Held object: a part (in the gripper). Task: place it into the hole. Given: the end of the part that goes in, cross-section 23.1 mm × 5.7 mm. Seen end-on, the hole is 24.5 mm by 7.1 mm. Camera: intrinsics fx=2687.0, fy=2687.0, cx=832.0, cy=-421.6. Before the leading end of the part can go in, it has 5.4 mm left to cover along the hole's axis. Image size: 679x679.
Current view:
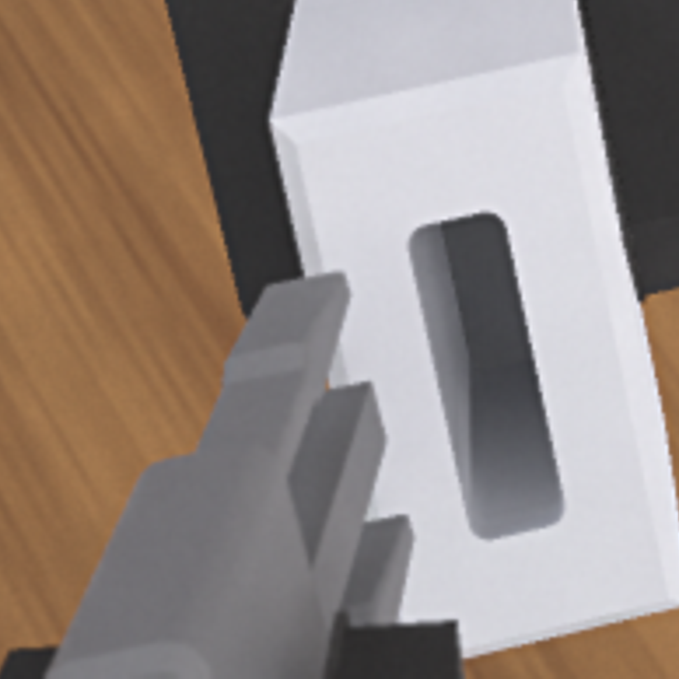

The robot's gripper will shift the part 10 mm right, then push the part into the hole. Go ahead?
No. Tilt the part's rear end 6.1 deg right and 2.2 deg closer to the camera, pivoting on its tip. Then make that move, and push it straight in.
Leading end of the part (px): (340, 415)
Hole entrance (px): (487, 377)
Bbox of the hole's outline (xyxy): [403, 207, 569, 544]
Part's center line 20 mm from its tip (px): (289, 569)
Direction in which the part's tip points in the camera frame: [-0.02, -0.17, 0.99]
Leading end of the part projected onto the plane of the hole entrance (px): (344, 381)
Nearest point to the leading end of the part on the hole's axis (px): (487, 410)
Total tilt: 6.5 deg
